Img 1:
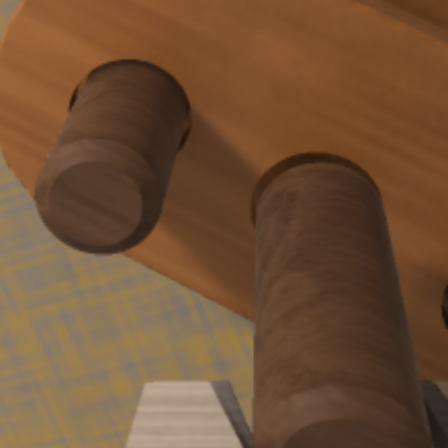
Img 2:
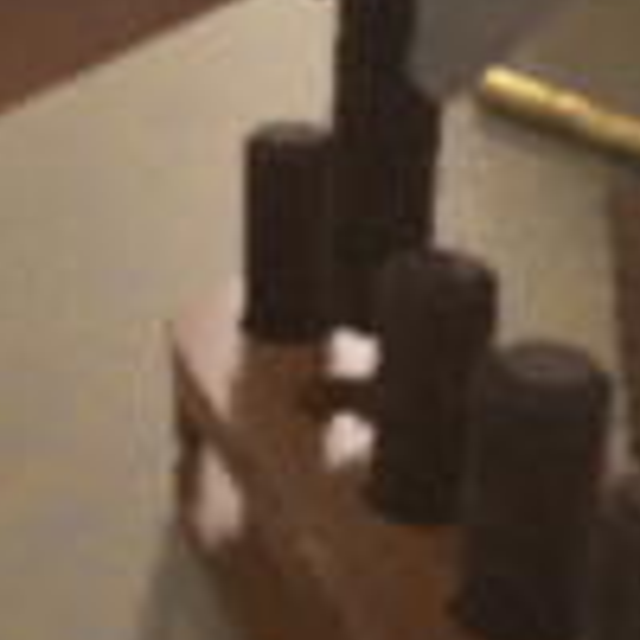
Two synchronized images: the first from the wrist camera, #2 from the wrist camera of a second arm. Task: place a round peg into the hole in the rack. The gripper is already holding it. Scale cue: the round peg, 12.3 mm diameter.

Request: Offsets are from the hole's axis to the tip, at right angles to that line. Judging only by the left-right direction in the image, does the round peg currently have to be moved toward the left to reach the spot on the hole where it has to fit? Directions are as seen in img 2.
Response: Yes
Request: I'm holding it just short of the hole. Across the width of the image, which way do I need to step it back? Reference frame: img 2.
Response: To the left.
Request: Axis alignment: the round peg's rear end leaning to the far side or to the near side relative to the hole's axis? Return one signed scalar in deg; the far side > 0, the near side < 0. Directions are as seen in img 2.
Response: -1
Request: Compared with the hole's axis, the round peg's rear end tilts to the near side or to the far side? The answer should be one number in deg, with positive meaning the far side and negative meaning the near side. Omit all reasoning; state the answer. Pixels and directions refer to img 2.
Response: -1
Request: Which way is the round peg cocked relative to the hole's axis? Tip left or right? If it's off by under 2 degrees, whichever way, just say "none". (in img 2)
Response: none
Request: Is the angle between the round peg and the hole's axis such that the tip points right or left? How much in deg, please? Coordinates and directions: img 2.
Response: Left, 1 degree
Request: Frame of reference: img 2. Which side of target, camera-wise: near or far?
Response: Far.
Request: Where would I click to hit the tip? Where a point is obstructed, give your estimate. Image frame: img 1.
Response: (319, 211)
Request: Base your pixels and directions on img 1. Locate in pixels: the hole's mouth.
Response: (315, 209)
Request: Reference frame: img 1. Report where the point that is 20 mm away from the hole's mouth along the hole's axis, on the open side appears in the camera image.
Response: (314, 289)
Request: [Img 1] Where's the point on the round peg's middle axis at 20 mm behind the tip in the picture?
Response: (327, 298)
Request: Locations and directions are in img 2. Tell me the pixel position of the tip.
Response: (374, 322)
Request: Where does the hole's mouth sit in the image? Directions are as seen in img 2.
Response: (350, 399)
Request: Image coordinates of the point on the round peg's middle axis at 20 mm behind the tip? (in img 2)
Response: (384, 160)
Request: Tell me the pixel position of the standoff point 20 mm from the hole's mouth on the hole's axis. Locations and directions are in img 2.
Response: (355, 240)
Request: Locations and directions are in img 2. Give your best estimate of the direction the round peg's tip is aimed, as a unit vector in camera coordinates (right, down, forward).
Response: [-0.06, 0.90, 0.44]
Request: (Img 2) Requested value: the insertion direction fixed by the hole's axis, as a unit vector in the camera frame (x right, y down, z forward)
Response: [-0.03, 0.91, 0.41]
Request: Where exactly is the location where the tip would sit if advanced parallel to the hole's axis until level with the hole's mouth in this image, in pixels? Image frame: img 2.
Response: (372, 390)
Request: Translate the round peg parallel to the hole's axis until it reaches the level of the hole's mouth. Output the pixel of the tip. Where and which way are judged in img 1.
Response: (319, 180)
